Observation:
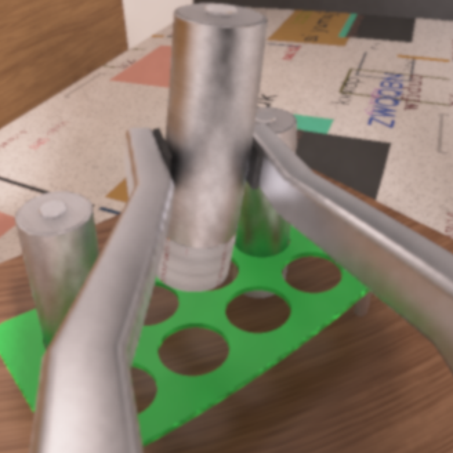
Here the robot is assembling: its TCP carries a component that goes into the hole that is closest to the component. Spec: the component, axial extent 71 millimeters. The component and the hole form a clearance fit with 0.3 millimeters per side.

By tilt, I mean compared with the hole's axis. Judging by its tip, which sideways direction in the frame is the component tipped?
Left
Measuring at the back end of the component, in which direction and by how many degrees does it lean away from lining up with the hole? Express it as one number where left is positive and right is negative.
-8.3°
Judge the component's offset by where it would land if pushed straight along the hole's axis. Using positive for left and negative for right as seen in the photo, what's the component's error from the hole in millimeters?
+0.9 mm
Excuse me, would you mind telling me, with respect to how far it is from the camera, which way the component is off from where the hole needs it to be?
Too far from the camera
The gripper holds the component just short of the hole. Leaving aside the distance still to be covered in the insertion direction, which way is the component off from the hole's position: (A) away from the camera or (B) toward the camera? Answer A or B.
A
